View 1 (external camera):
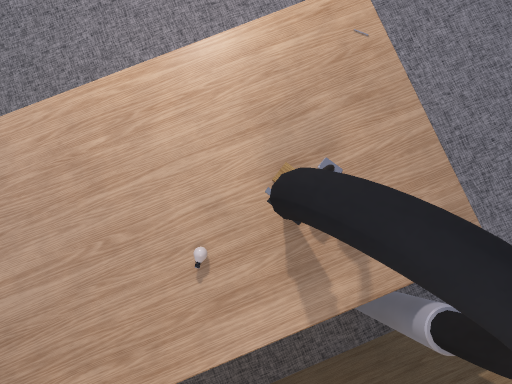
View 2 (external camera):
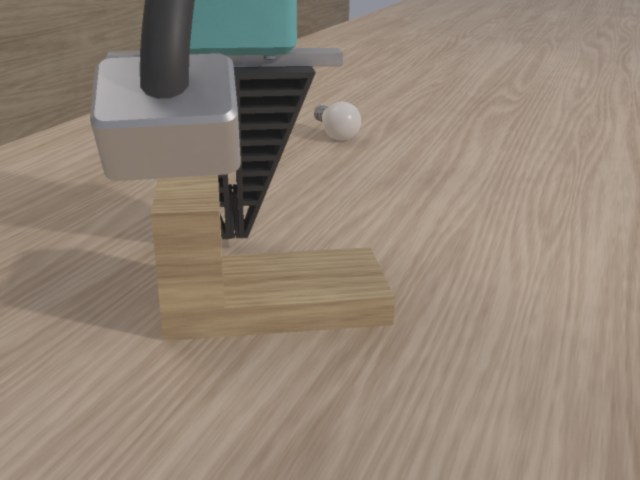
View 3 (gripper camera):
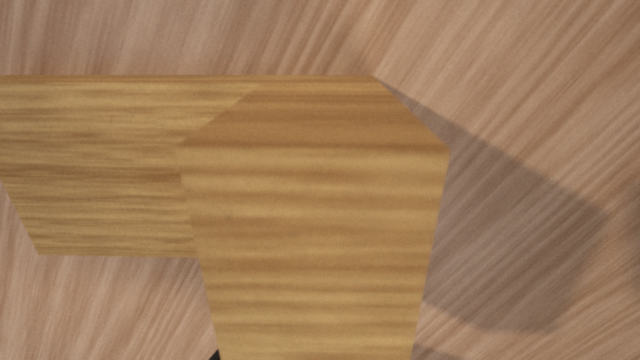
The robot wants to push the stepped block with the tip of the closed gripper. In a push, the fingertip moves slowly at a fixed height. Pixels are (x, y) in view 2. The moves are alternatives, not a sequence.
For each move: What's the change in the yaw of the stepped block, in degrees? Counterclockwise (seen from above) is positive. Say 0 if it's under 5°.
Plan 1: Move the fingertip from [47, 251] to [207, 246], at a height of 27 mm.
0
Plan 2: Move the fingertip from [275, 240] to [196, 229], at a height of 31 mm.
0
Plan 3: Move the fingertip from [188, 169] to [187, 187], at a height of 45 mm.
9
